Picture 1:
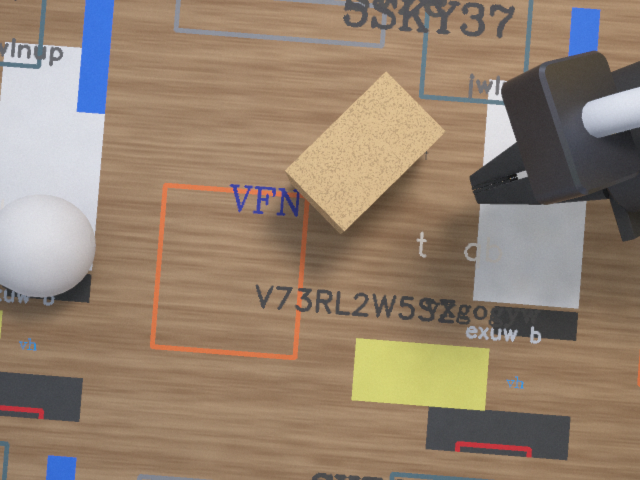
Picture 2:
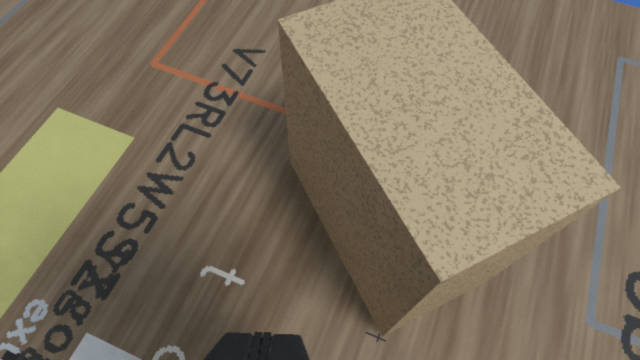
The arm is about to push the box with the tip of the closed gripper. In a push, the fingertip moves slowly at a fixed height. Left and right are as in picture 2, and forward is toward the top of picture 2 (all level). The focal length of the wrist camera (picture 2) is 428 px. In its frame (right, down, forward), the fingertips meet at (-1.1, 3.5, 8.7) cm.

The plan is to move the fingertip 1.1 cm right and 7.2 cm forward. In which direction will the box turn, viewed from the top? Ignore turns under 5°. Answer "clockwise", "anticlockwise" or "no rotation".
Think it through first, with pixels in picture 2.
The push goes from (263, 351) to (318, 76).
In picture 2, it goes mostly up.
The center of mass is at (401, 170). Projected to the push's height, it's at (414, 139).
The push's line passes left of the center of mass.
Pushing up, left of the center of mass, turns it clockwise.
Answer: clockwise
